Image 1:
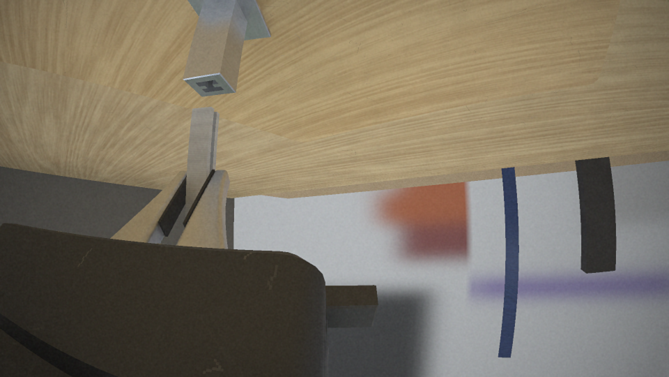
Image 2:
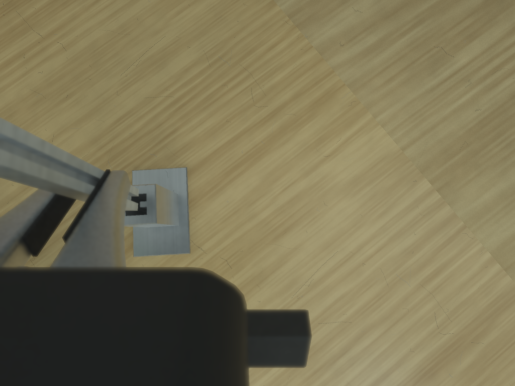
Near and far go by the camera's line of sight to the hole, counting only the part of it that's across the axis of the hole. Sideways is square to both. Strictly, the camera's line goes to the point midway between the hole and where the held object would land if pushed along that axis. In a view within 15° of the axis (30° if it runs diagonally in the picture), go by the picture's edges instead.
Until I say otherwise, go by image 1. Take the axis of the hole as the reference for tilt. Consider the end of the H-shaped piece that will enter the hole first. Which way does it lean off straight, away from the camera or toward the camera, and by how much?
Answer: Toward the camera, 3°
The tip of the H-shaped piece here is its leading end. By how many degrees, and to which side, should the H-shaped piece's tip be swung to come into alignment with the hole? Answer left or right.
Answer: 2 degrees, right
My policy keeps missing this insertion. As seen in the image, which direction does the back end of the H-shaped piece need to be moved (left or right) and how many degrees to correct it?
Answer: Left, 2 degrees
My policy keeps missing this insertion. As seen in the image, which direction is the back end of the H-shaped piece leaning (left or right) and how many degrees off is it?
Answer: Right, 2 degrees
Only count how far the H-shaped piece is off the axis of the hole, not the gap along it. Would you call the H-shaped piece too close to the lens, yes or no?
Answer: No
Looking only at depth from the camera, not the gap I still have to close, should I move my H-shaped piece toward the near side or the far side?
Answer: Toward the near side.
